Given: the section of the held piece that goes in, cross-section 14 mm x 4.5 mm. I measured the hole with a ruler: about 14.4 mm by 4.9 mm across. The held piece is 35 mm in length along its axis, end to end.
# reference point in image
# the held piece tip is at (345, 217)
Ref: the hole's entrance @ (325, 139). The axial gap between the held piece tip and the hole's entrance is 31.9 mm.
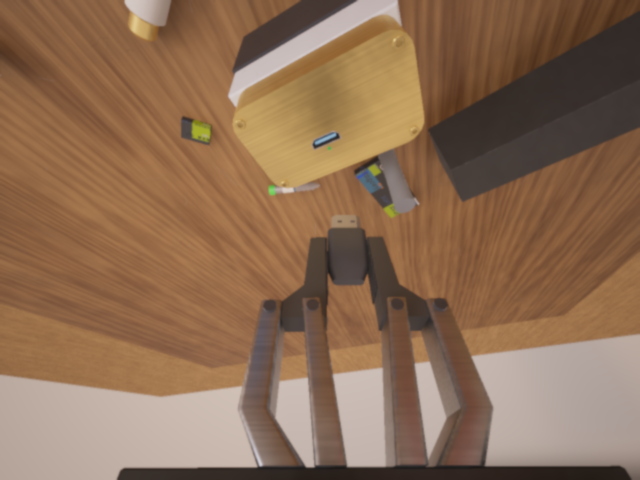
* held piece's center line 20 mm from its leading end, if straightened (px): (351, 250)
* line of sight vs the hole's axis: 32°

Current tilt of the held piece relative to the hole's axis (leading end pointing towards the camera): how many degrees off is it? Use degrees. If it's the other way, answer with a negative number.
+1
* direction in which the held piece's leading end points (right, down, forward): [0.02, -0.82, 0.58]
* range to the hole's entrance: 14.1 cm

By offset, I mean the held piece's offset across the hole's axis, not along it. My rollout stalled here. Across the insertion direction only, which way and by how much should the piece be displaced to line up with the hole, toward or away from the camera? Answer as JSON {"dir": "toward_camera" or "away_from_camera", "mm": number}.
{"dir": "toward_camera", "mm": 24.0}

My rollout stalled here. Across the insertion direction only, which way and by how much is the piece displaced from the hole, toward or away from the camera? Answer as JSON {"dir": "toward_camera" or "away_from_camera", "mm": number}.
{"dir": "away_from_camera", "mm": 24.0}

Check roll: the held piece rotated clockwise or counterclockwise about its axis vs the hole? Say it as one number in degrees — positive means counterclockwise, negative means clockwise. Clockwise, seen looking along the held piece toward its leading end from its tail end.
-24

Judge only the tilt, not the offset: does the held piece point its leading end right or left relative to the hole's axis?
right

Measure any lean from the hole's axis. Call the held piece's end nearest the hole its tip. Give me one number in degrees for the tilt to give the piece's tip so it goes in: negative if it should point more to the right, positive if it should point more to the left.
+5°
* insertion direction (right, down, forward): [-0.06, -0.79, 0.60]
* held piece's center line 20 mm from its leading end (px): (347, 251)
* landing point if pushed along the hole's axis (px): (338, 176)
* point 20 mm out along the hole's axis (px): (328, 164)
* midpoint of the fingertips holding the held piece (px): (346, 245)
